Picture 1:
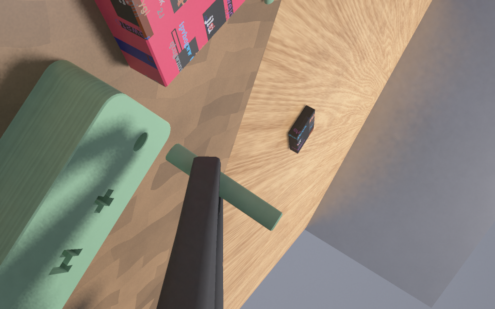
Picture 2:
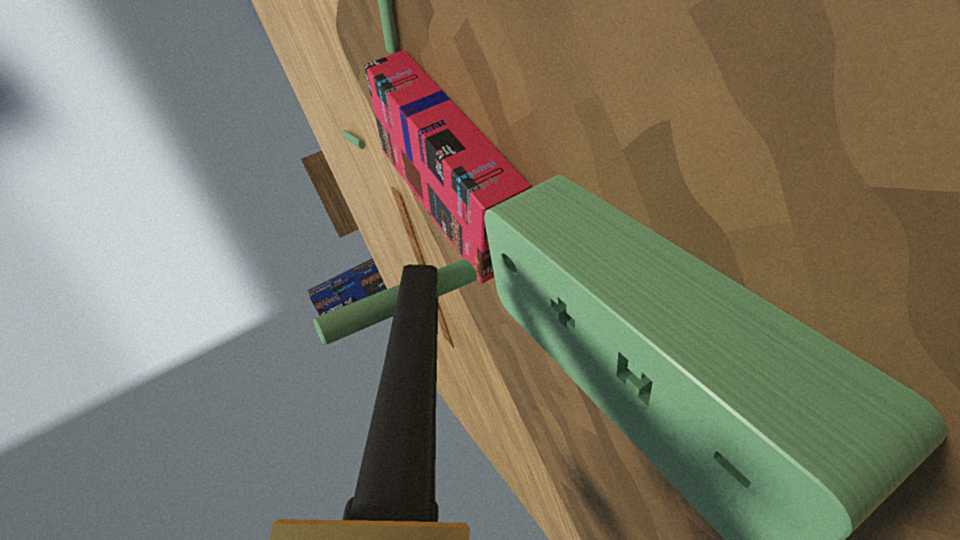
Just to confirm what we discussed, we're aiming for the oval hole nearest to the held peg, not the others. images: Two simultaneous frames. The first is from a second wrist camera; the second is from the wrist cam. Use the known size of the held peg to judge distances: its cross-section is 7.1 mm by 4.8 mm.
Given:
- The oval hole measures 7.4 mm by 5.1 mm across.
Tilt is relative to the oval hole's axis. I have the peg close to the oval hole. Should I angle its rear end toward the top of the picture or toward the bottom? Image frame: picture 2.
Bottom
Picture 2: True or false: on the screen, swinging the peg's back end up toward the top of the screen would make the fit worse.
True
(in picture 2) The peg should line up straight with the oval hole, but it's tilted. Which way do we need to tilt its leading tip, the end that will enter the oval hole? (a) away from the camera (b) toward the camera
b
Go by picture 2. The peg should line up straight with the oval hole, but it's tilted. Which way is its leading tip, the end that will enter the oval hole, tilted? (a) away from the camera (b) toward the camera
a
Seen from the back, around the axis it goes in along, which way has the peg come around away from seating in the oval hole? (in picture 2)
Clockwise
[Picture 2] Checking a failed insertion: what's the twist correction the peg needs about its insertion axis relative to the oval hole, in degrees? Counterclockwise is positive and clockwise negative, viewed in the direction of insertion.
21°
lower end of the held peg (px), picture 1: (171, 150)
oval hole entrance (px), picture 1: (140, 142)
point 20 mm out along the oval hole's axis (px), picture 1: (187, 171)
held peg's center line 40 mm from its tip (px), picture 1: (272, 218)
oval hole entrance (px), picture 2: (508, 263)
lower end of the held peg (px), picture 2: (471, 269)
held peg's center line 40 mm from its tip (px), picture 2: (326, 328)
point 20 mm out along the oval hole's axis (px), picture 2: (445, 297)
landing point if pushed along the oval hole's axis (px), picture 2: (502, 252)
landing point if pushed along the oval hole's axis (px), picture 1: (148, 136)
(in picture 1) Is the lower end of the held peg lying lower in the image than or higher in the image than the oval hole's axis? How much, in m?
higher, 0.0030 m
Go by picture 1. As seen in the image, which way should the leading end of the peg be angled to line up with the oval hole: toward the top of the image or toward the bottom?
bottom
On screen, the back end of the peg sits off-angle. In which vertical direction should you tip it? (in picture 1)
Up
